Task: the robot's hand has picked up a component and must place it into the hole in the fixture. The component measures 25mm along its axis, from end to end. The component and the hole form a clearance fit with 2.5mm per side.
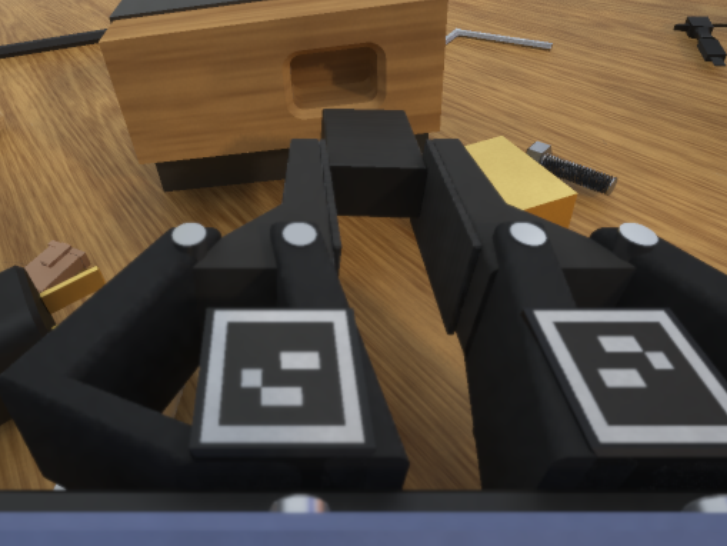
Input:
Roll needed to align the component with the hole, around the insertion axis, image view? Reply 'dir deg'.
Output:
ccw 7
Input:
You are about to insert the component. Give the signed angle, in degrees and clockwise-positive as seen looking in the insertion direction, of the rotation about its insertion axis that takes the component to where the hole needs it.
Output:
-7°
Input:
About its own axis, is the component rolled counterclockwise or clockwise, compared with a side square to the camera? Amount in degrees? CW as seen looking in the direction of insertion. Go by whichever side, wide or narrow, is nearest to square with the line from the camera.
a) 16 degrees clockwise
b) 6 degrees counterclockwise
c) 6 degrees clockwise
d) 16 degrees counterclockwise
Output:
a
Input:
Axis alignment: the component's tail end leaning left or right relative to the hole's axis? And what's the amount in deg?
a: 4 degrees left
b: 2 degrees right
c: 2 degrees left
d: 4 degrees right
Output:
c
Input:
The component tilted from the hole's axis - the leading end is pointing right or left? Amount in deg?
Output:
2 degrees right
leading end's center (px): [361, 132]
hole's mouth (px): [334, 82]
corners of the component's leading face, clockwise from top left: [322, 107], [405, 109], [399, 155], [319, 153]
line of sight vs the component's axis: 27 degrees
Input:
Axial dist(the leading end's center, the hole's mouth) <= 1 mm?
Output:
no
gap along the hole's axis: 26.4 mm
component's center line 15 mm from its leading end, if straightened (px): [371, 170]
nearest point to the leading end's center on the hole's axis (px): [346, 133]
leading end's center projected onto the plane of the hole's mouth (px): [347, 80]
